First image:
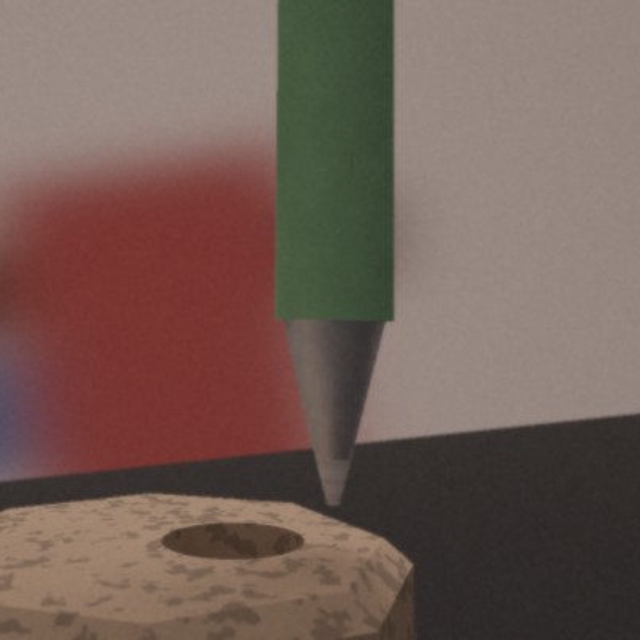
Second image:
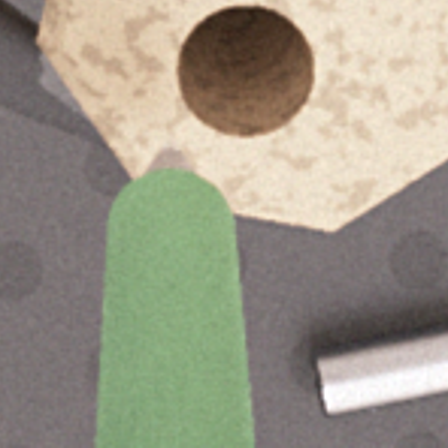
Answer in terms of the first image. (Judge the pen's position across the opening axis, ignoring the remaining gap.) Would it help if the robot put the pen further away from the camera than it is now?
Yes

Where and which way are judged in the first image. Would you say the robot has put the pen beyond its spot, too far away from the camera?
No

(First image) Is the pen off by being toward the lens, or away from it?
Toward the lens, 1.7 mm.

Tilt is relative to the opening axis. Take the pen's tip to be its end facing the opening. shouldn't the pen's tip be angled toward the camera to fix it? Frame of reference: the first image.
no

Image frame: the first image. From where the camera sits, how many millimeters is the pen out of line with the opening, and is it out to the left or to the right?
9.5 mm, to the right

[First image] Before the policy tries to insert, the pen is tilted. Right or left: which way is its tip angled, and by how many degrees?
Left, 3 degrees

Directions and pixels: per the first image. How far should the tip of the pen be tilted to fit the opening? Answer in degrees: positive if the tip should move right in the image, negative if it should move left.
+3°
